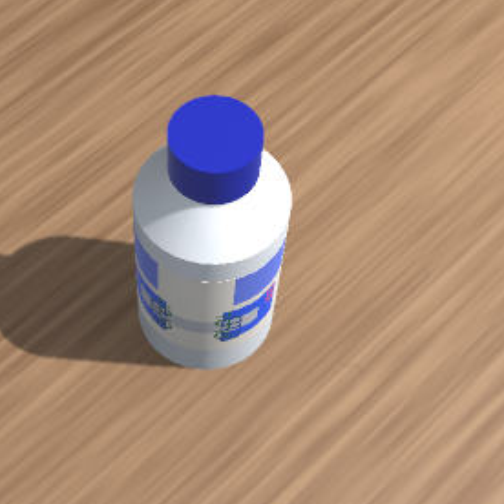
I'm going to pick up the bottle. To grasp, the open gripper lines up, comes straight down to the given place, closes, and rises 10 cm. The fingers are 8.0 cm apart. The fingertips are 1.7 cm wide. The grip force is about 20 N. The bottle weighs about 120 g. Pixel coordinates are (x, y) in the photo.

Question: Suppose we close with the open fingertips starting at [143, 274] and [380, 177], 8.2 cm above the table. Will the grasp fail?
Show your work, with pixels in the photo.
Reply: Way in: clear.
The fingers overlap it by 2.2 cm from their tips.
They meet a corner or a slope.
That's too steep for friction to hold.
Answer: Yes.
